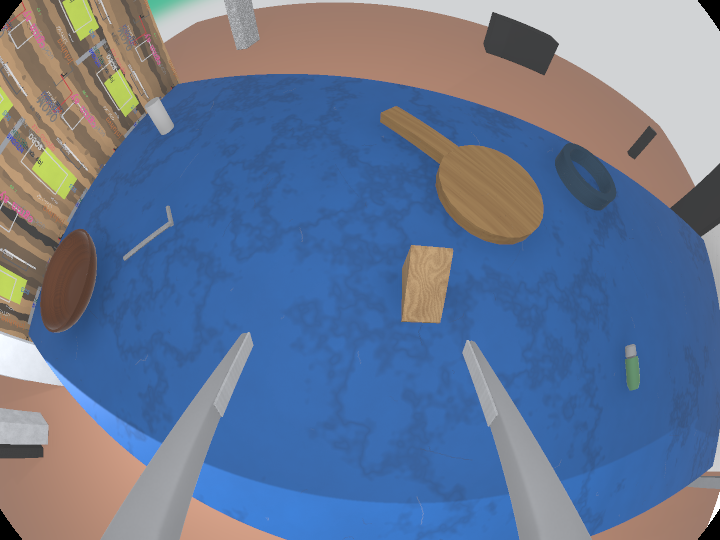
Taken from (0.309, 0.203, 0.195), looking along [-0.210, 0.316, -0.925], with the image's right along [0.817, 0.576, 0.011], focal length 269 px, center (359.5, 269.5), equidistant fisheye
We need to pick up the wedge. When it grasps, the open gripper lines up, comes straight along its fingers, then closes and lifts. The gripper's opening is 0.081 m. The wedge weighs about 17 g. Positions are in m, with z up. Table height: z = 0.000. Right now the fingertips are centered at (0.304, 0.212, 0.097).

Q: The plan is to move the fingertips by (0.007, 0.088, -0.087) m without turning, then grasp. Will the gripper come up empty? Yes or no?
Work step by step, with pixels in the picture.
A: Open fingertips: (379, 265) and (478, 268)
Their height above the table: 0.010 m
Way in: clear.
The fingers overlap it by 0.023 m from their tips.
Width at the pads: 0.029 m
Once gripped, the pads press on it head-on.
Weight: about 17 g
Center of mass: (424, 281)
The pads can hold that.
Answer: No

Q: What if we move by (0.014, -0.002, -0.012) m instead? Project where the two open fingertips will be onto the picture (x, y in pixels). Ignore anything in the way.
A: (284, 366) and (476, 368)

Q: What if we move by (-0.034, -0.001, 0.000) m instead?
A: (197, 289) and (388, 300)

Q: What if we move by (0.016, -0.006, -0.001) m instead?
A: (273, 377) and (488, 379)

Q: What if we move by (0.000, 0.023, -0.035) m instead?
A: (304, 313) and (459, 317)
